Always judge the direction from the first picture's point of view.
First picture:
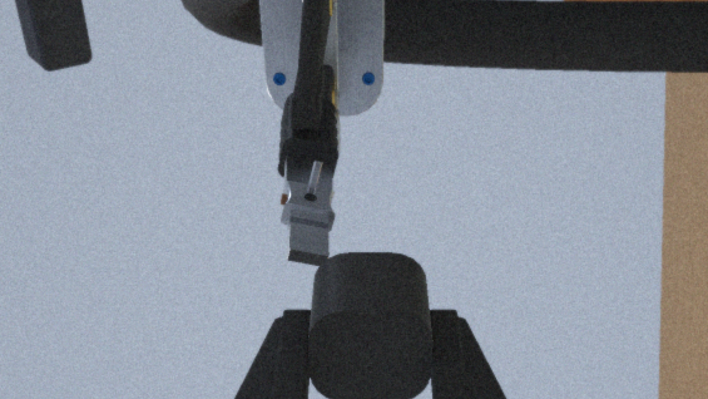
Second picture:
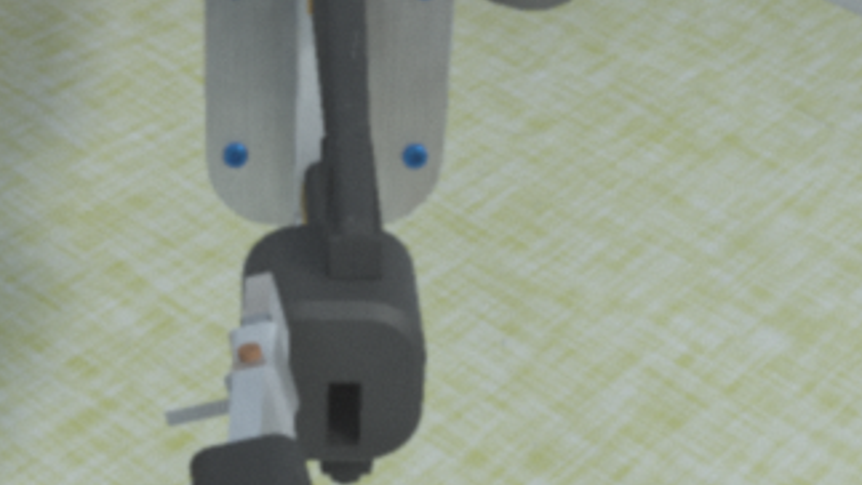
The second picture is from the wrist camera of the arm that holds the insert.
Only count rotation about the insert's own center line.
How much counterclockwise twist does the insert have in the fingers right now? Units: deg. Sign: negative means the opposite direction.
-15
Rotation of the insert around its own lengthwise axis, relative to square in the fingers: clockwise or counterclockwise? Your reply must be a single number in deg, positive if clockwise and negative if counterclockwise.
+15
